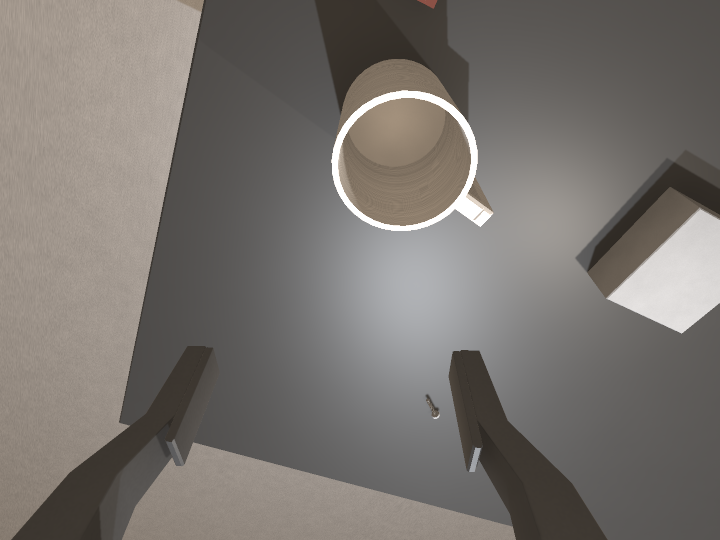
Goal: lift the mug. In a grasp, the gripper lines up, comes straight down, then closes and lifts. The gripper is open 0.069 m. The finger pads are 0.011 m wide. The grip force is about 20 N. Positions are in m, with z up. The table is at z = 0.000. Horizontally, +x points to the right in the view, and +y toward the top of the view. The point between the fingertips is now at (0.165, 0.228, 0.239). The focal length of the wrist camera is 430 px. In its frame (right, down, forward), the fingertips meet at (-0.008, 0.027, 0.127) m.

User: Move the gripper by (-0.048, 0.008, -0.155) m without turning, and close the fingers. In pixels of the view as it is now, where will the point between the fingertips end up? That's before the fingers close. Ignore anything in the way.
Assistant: (270, 155)

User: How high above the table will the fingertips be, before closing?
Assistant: 0.084 m

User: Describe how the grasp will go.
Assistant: A finger hits the mug on the way in.

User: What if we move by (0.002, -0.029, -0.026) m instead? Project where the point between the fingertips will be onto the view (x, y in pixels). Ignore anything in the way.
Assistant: (346, 364)

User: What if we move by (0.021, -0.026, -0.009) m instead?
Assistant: (398, 395)

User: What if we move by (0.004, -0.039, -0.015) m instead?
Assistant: (350, 406)

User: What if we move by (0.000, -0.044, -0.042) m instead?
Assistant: (343, 360)

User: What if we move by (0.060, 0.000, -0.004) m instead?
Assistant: (532, 355)

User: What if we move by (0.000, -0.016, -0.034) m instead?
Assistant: (341, 326)

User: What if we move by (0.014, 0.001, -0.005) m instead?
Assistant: (378, 348)

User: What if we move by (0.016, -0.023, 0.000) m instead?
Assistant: (385, 411)
